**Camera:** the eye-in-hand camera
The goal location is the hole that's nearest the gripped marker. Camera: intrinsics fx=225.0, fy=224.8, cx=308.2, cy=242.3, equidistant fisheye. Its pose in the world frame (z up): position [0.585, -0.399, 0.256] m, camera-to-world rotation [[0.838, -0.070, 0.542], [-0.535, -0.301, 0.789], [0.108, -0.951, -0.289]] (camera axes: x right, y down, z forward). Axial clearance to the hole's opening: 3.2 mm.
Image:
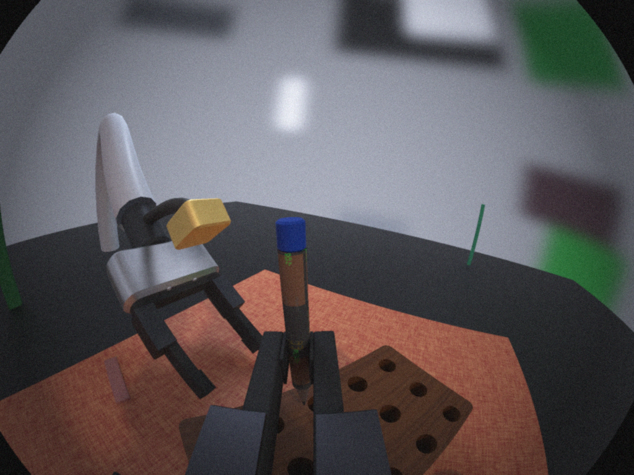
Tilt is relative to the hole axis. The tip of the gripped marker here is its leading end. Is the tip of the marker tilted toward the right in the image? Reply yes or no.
yes
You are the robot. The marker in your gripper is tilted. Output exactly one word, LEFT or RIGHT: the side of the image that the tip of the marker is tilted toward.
RIGHT
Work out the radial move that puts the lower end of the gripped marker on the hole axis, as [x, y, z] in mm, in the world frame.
[11.0, -3.3, 0.0]
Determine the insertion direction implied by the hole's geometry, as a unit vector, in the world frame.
[0.00, 0.00, -1.00]
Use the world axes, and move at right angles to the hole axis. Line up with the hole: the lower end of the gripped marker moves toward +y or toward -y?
-y
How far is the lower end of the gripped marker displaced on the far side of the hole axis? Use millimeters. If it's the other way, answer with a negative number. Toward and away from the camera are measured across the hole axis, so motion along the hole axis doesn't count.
-5
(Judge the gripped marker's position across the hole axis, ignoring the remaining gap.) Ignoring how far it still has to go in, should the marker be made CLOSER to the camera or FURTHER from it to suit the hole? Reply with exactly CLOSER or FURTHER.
FURTHER
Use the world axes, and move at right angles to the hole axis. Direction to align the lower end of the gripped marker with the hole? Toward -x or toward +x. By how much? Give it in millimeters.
11 mm +x
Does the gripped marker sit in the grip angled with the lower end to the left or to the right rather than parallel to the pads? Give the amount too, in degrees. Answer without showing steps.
0°
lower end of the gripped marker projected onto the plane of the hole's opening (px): (303, 406)
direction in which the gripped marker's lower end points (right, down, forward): [0.03, 0.96, 0.29]
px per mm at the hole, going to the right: 1.4
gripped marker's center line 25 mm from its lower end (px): (302, 384)
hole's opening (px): (319, 404)
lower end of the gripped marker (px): (304, 404)
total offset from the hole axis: 11 mm
